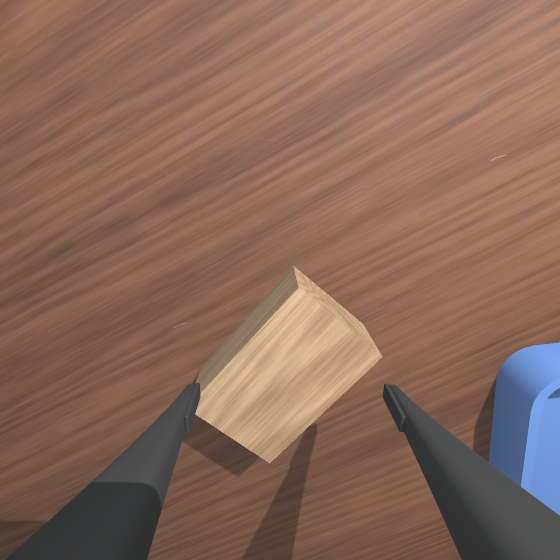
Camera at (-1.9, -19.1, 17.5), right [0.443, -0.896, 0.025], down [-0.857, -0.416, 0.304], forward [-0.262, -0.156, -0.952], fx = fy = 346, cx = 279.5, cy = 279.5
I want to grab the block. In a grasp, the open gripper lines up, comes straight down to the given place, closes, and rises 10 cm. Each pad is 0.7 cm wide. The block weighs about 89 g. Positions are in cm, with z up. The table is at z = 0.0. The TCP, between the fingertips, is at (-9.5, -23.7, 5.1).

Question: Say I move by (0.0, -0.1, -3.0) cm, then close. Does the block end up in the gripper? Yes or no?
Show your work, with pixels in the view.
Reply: Open fingertips: (213, 354) and (366, 355)
Their height above the table: 2.1 cm
Way in: clear.
The fingers overlap it by 1.5 cm from their tips.
Width at the pads: 7.1 cm
Once gripped, the pads press on it about 25° from head-on.
Weight: about 89 g
Center of mass: (281, 362), 0.8 cm horizontally from the middle of where it's gripped
The pads can hold that.
Answer: Yes
